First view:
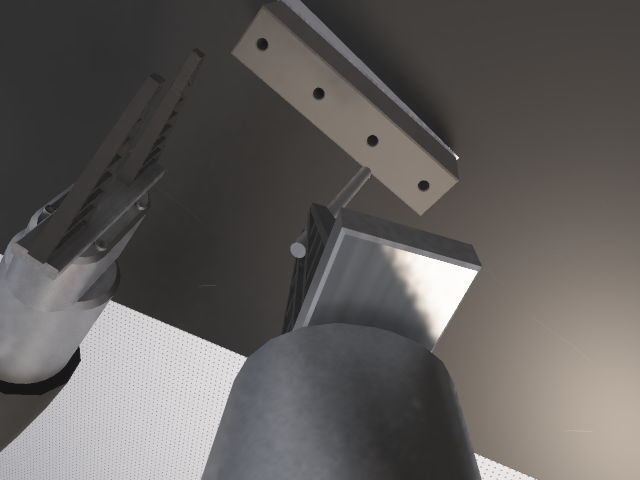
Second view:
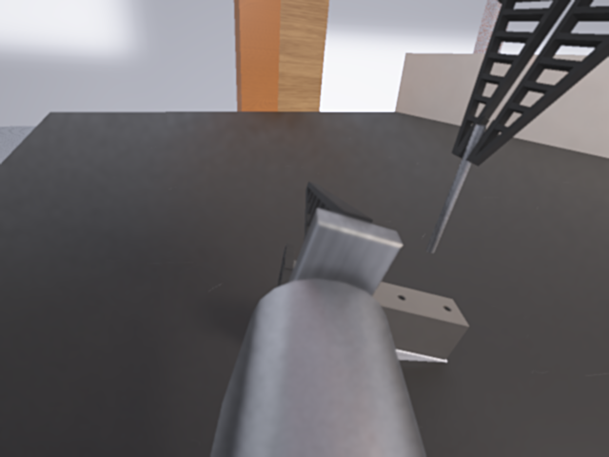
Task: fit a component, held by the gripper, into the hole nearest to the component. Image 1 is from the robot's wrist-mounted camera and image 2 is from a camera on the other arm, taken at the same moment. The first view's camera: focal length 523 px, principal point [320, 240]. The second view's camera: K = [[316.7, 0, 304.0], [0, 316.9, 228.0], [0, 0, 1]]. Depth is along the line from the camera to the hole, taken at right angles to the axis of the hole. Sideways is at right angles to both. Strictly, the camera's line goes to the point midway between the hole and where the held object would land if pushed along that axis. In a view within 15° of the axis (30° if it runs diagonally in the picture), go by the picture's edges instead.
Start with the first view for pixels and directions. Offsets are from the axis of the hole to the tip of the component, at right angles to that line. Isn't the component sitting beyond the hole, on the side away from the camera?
Yes

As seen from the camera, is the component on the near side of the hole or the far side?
far

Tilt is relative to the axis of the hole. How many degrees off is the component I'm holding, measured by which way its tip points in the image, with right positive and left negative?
10°

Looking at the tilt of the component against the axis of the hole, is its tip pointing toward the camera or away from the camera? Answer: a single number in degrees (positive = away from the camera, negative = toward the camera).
0

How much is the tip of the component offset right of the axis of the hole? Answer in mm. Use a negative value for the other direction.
1.0

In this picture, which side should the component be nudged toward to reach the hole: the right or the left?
It should be nudged toward the left.

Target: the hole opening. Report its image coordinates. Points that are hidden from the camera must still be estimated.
[372, 140]

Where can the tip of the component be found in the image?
[365, 172]

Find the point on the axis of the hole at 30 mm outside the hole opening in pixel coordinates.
[364, 165]

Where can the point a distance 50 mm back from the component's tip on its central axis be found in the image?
[320, 224]

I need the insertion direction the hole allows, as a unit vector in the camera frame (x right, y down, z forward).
[0.18, -0.47, 0.86]

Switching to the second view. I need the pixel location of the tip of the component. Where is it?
[429, 250]

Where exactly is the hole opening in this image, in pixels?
[401, 297]

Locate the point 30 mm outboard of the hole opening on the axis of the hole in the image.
[424, 255]

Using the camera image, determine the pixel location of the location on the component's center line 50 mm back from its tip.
[465, 163]

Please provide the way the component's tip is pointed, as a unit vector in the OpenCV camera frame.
[-0.13, 0.85, 0.52]

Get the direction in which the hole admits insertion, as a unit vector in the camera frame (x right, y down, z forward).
[-0.28, 0.85, 0.44]

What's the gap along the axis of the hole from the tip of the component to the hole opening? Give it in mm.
34.0 mm

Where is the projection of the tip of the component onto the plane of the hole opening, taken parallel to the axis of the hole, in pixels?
[403, 298]

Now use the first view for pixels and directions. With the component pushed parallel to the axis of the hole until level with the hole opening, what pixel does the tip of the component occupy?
[373, 143]

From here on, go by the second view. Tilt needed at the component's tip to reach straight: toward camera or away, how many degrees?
Toward, 8°

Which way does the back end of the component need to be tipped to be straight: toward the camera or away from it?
The back end needs to be tipped away from the camera.
